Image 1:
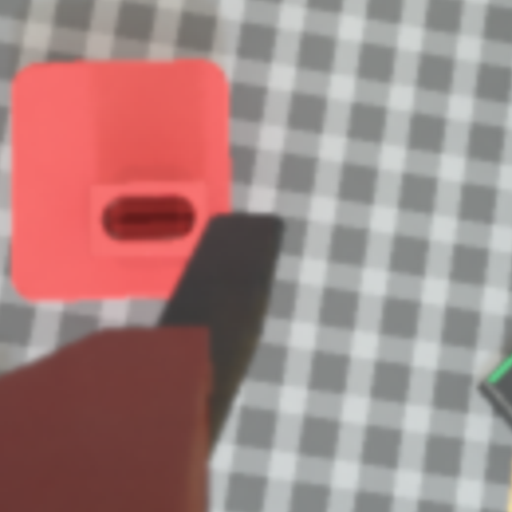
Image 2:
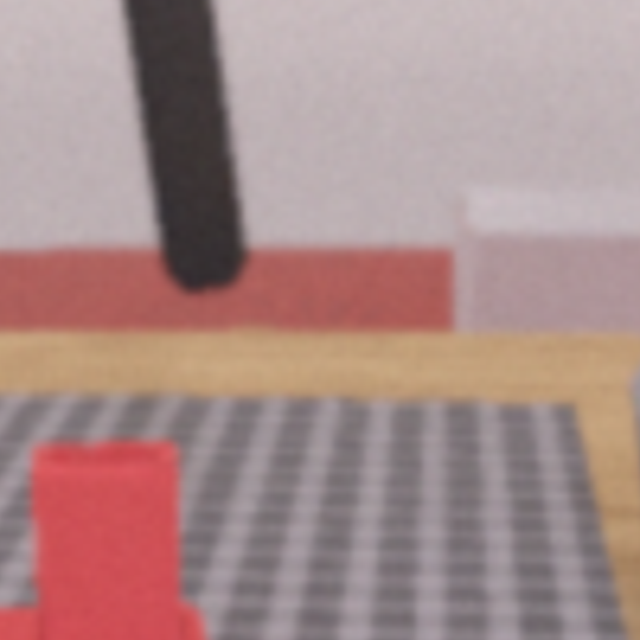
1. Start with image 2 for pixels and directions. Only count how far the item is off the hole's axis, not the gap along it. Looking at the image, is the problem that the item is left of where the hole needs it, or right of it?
It's right of it.
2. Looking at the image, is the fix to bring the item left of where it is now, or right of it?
The fix is to bring it left.
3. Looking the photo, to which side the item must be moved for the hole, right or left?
Left
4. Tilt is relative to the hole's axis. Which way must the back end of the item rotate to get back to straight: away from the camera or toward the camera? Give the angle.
Away from the camera, 12°
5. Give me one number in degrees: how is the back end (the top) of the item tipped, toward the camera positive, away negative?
+12°
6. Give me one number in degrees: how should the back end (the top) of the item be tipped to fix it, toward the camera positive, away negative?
-12°
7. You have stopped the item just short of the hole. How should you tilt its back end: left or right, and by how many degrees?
Right, 7°
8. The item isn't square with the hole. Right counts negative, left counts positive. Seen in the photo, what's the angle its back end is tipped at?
7°
